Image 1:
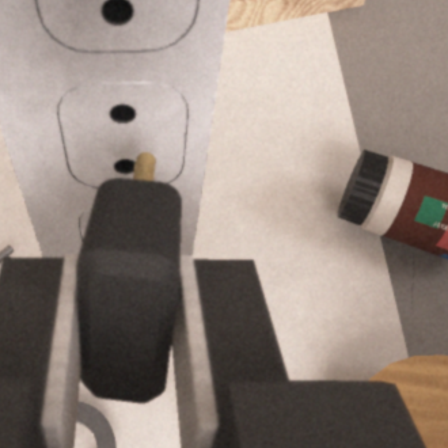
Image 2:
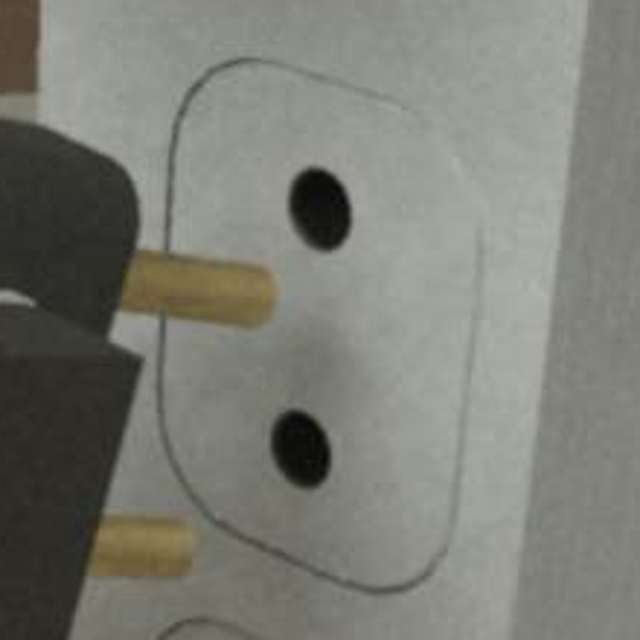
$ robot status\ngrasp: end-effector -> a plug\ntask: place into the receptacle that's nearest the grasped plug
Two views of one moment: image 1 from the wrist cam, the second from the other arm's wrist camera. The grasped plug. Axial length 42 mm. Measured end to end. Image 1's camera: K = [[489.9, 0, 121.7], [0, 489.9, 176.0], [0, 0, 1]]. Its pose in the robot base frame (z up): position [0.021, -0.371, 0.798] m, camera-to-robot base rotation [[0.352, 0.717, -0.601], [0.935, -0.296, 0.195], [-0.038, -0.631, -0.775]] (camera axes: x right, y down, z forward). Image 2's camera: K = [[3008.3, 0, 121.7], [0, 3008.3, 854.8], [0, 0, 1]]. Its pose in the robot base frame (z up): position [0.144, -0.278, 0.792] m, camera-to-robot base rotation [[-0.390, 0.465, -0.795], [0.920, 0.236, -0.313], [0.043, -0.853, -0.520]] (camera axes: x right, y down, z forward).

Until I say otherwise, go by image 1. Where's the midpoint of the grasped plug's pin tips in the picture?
(144, 194)
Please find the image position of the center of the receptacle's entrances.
(124, 141)
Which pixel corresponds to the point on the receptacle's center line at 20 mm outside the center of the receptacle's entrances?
(123, 207)
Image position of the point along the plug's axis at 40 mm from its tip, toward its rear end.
(124, 335)
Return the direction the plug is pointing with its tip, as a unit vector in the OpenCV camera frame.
[0.12, -0.55, 0.83]
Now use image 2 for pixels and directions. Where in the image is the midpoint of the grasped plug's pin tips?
(218, 425)
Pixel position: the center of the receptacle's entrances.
(310, 332)
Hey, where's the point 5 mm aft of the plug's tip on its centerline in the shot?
(168, 420)
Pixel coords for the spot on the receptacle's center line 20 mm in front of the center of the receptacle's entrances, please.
(122, 399)
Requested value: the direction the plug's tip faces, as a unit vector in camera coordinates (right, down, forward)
[0.72, -0.04, 0.70]
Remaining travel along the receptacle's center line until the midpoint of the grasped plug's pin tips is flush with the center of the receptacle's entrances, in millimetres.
15.0 mm
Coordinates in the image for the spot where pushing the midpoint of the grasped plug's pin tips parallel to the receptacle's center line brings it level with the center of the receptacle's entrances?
(356, 373)
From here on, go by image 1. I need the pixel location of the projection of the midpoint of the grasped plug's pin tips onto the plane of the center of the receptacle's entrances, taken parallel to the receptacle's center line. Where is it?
(143, 146)
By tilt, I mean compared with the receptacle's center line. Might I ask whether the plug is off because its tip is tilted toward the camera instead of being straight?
No
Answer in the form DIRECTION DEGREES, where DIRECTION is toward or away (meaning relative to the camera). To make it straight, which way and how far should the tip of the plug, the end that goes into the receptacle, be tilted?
toward 17
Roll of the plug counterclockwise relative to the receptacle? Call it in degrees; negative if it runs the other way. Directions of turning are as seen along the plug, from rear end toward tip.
-2
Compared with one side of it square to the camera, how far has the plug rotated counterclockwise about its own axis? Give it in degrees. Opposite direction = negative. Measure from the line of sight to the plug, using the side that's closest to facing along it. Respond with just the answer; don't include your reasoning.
4
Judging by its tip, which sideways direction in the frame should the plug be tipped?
Left
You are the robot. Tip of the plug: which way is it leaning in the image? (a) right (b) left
a
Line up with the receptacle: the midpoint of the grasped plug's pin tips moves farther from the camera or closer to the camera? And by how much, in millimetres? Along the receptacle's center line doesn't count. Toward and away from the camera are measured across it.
closer, 1.7 mm
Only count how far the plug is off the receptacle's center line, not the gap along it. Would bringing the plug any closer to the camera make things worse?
No
